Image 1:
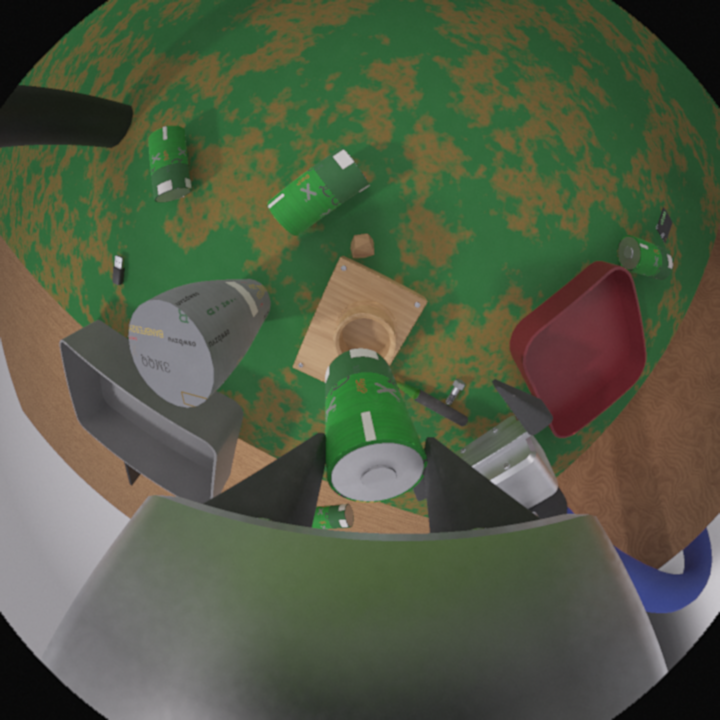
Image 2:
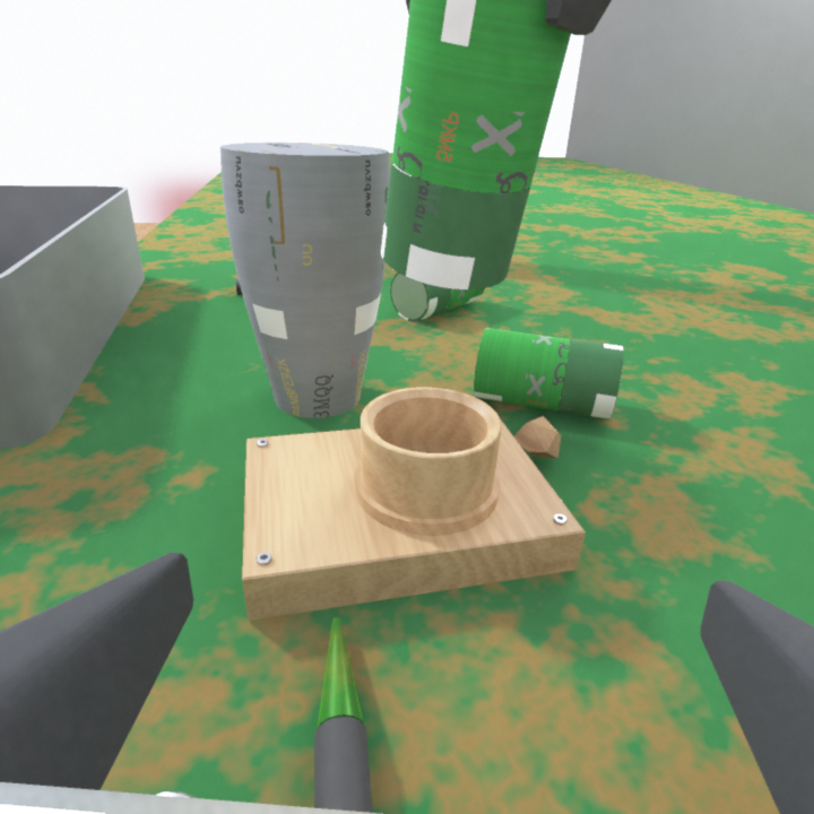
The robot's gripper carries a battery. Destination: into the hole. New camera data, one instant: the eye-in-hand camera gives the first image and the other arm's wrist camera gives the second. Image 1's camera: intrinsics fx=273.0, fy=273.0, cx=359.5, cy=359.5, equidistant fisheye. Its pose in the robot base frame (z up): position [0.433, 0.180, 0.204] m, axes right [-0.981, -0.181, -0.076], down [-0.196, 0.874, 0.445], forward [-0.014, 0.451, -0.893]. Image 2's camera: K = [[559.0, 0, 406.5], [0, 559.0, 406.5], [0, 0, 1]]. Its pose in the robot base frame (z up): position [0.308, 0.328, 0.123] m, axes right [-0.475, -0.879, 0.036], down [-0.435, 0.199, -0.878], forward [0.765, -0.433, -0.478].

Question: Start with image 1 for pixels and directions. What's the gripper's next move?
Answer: Swing the battery's rear end 10.6° left, pivoting on its tip. Shift the battery 1.1 mm away from the camera. Then slide it straight in.
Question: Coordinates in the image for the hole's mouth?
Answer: (364, 344)
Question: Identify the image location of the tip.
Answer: (358, 378)
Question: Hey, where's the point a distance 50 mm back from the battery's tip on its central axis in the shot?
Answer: (373, 451)
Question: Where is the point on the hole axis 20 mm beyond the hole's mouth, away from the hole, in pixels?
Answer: (362, 357)
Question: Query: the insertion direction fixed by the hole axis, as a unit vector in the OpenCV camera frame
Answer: [0.08, -0.44, 0.89]
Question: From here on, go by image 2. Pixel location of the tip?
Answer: (444, 261)
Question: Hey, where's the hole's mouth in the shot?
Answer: (430, 418)
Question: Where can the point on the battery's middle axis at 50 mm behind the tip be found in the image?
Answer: (488, 30)
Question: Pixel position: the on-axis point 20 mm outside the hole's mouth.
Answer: (435, 355)
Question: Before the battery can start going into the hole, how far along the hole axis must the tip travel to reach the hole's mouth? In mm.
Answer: 46.1 mm
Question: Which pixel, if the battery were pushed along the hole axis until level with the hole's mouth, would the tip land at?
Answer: (433, 417)
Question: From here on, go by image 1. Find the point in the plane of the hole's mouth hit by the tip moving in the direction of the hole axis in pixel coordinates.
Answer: (364, 342)
